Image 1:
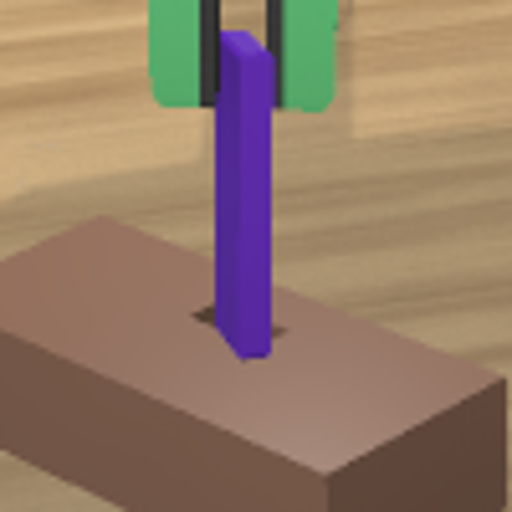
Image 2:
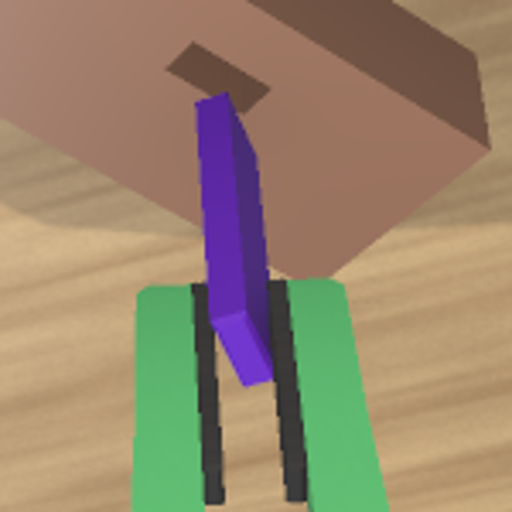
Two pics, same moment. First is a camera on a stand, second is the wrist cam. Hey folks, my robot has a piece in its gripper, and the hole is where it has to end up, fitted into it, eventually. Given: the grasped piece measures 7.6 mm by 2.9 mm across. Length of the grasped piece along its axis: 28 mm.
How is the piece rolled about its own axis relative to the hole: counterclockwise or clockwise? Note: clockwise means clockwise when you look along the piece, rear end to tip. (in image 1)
clockwise
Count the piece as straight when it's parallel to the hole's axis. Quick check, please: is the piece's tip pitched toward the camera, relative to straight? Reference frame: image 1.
Yes
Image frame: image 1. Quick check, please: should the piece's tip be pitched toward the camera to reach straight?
No
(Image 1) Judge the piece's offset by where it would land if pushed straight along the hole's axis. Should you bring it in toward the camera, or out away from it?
Out away from it
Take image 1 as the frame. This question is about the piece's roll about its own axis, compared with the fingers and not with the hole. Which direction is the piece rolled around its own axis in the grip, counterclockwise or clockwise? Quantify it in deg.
counterclockwise, 19°
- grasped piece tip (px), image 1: x=242, y=345
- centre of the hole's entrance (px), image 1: x=238, y=323
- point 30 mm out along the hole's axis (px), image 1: x=226, y=15
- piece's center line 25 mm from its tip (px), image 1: x=244, y=75
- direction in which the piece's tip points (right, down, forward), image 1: [0.02, 0.98, 0.20]
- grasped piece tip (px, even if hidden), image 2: x=226, y=126
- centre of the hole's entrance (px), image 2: x=218, y=79
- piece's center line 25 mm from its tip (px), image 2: x=243, y=324
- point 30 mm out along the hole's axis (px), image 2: x=224, y=349
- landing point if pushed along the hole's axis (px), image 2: x=226, y=122
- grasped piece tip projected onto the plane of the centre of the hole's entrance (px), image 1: x=242, y=350
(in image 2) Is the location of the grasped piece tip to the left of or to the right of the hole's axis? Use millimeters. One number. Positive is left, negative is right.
-0.5
